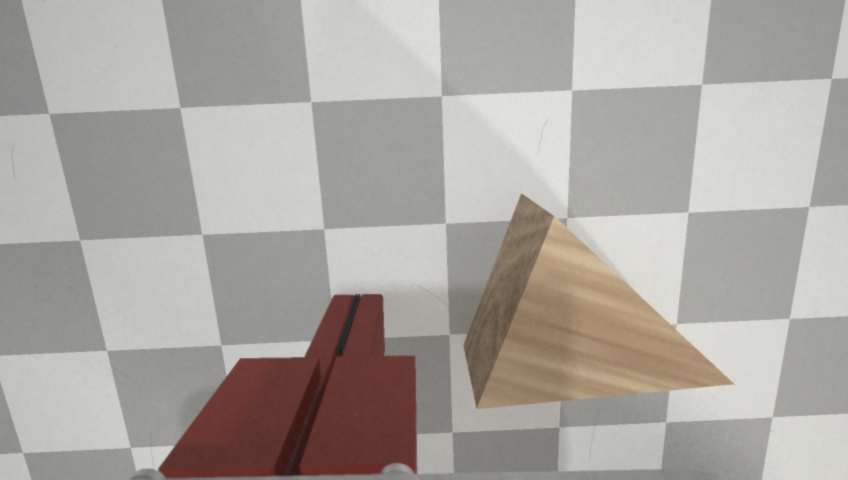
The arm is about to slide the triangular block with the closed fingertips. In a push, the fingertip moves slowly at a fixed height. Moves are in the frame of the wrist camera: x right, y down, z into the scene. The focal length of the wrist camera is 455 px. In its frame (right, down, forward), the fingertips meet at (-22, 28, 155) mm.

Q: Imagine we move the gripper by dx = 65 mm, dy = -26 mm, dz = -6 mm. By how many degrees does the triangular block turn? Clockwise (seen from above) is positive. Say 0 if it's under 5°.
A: 22

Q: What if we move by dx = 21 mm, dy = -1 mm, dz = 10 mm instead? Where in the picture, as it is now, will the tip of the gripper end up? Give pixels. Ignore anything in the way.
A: (420, 314)
